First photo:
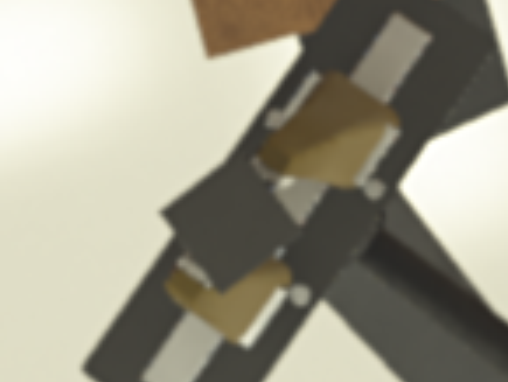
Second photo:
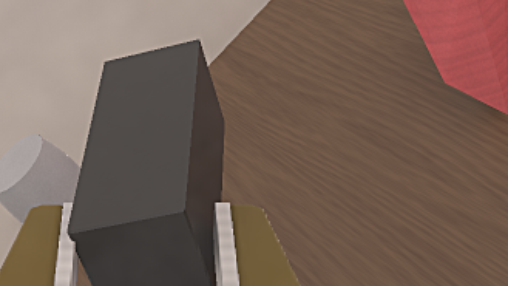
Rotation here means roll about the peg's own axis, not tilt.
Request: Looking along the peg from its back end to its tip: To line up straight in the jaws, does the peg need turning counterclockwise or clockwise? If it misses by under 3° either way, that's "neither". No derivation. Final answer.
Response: clockwise
